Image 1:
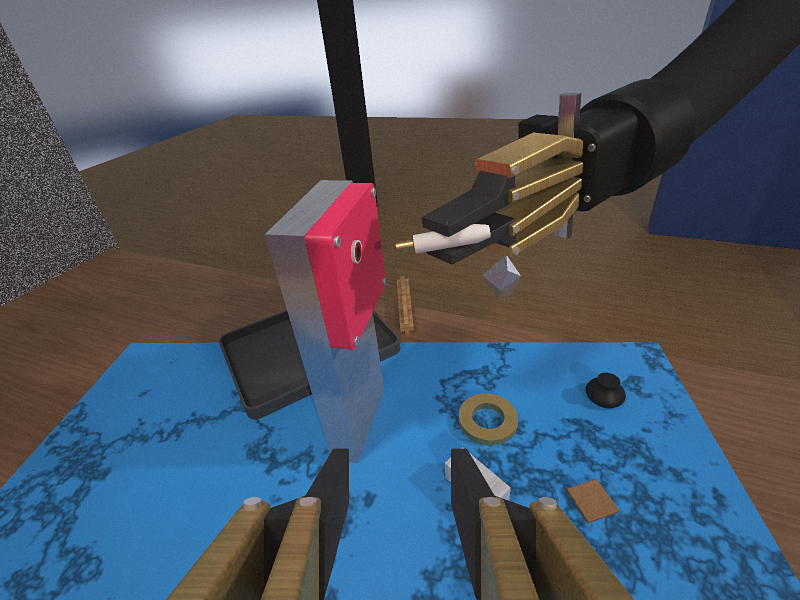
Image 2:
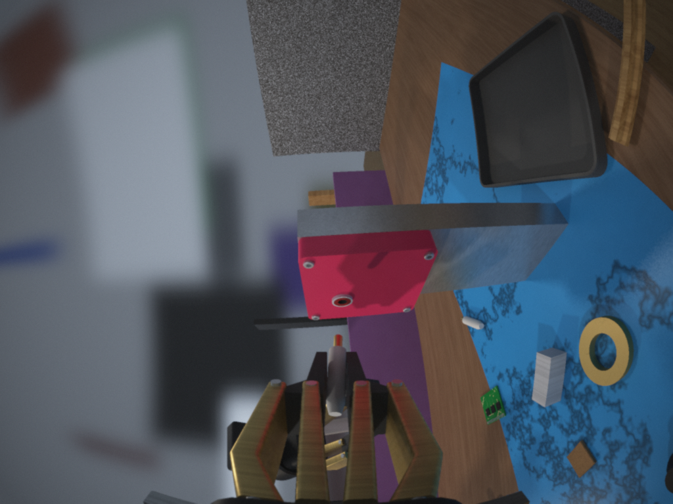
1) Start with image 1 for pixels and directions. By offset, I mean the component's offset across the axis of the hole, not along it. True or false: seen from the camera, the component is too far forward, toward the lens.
True

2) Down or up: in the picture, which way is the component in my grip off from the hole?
up

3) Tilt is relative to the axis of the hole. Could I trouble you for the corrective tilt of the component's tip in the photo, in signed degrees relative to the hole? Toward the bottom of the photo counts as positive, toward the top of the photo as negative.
-12°

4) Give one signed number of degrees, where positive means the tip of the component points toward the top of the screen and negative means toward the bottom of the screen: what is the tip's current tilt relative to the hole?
-12

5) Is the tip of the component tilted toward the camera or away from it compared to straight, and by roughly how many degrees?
Toward the camera, 8°

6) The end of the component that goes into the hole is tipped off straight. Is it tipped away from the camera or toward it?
toward

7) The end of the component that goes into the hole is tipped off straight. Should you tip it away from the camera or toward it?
away
